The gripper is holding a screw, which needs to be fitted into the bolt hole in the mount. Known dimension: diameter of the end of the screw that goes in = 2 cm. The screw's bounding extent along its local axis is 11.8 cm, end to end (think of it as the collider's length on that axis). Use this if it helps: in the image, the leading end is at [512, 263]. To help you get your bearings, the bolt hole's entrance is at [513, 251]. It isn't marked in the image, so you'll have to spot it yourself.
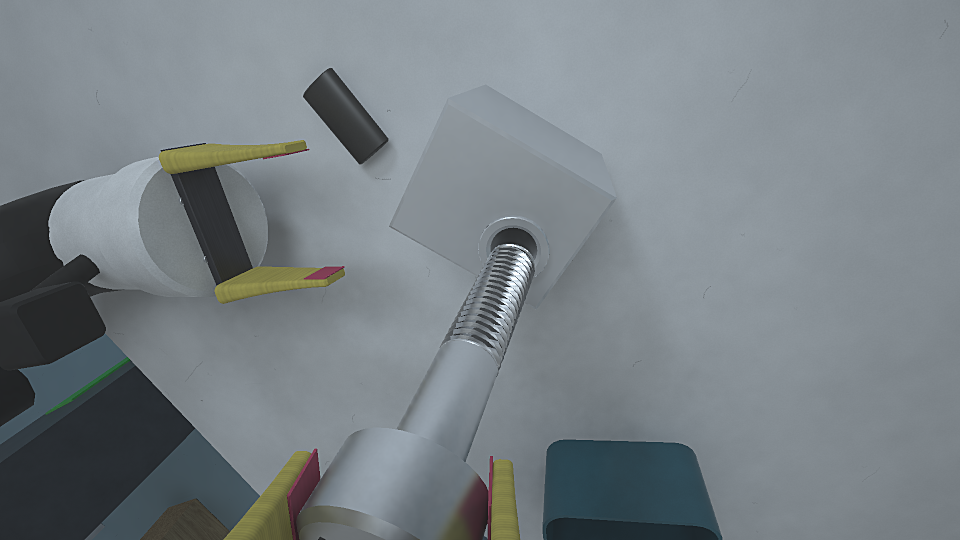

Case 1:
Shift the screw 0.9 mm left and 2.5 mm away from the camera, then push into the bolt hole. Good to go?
No. Swing the screw's tail end 5° right and 10° toward the camera, pivoting on its leading end. Then make that move, and slide it straight in.
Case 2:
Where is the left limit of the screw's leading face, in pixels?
[491, 256]
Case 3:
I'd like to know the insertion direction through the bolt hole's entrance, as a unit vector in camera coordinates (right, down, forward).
[0.17, -0.43, 0.89]
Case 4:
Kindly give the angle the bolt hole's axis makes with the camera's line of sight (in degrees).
23°
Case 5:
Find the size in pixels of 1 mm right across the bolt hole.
2.3
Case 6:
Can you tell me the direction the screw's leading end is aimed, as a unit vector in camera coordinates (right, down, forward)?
[0.29, -0.55, 0.78]
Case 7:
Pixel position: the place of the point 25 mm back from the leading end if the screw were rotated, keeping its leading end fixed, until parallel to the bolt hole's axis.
[504, 292]
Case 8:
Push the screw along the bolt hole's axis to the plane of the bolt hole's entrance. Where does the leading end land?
[516, 246]
